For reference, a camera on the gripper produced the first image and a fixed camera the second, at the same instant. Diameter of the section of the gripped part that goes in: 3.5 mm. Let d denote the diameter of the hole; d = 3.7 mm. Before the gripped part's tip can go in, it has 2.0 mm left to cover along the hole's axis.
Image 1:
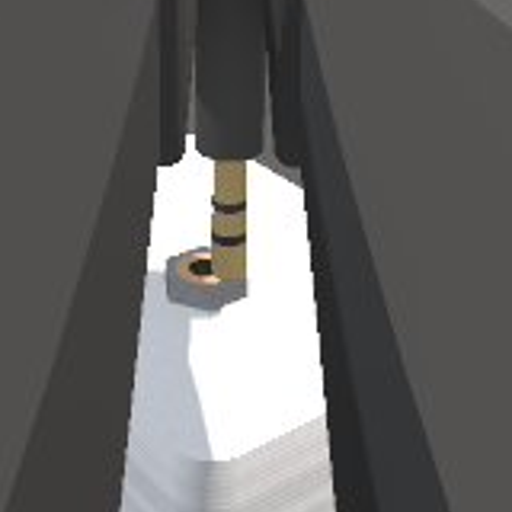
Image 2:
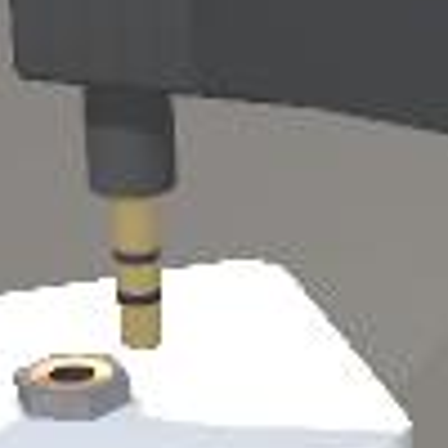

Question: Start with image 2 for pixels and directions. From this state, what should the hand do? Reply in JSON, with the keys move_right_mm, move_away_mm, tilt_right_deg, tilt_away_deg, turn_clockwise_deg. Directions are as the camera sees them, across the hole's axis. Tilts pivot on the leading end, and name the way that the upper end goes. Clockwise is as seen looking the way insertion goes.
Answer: {"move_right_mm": -5.6, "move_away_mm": -0.3, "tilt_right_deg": 0, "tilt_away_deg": 0, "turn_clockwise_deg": 0}
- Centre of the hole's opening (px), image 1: [205, 267]
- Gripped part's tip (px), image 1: [228, 276]
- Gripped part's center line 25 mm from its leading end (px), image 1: [230, 41]
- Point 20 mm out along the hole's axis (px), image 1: [206, 88]
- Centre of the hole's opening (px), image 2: [72, 373]
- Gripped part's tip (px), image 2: [142, 346]
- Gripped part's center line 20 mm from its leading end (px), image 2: [128, 111]
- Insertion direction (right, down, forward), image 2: [-0.02, 0.91, 0.42]
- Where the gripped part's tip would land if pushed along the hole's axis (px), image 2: [143, 368]
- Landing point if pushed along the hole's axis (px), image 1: [228, 294]

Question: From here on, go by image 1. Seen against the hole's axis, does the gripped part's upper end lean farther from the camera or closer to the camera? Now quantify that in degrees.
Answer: 0°
